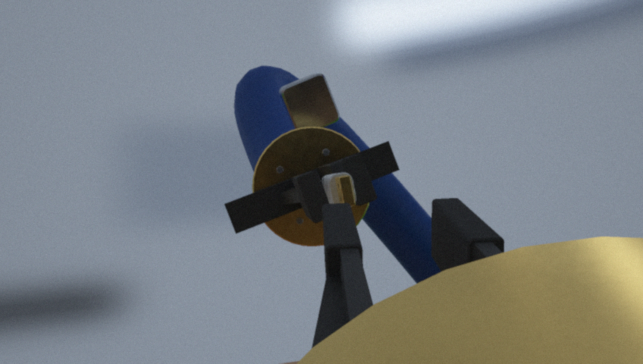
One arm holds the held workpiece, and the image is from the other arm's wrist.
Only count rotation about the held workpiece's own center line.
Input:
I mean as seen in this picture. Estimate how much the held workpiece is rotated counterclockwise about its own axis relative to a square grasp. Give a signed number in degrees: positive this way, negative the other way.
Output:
-10
